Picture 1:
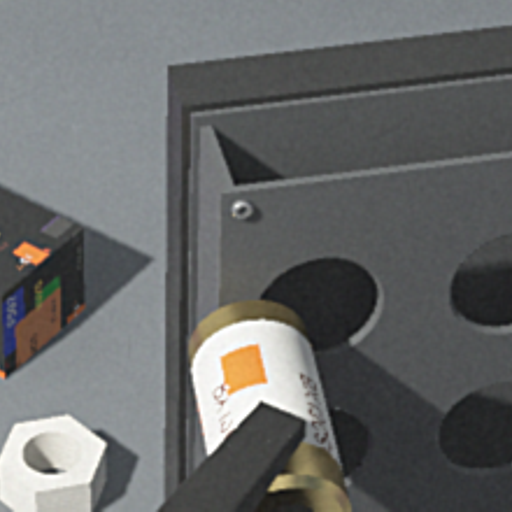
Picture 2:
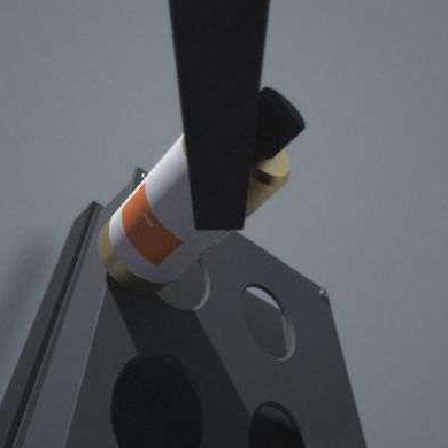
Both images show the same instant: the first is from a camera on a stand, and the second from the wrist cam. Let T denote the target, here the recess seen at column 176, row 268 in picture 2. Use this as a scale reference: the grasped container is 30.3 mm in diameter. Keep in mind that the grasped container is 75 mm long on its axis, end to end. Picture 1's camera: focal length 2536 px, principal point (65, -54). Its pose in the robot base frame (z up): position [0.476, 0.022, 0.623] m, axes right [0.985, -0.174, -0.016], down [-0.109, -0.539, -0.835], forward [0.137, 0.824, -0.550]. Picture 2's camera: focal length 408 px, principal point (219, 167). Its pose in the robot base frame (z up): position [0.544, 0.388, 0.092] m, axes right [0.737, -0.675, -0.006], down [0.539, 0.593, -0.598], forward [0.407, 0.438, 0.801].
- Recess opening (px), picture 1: (319, 309)
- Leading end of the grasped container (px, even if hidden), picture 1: (246, 339)
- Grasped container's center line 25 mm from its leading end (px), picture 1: (262, 410)
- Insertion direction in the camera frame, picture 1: [-0.17, -0.54, 0.82]
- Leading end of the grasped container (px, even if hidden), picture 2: (135, 255)
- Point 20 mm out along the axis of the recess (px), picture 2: (212, 240)
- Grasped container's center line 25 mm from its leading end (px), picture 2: (176, 215)
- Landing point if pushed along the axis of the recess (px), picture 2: (133, 257)
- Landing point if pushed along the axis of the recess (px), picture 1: (245, 336)
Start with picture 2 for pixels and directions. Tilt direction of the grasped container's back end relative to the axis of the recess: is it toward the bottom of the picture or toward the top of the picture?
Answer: Up
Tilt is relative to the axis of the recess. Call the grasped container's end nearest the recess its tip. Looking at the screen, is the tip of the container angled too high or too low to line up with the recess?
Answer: Too low
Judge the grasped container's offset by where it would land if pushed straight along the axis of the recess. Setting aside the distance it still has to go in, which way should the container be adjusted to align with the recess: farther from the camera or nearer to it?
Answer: Farther
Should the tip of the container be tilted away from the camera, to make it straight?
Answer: No
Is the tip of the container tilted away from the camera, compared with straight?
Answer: Yes
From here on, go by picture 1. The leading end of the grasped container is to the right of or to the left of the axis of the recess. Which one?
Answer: Left
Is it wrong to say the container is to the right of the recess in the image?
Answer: Yes
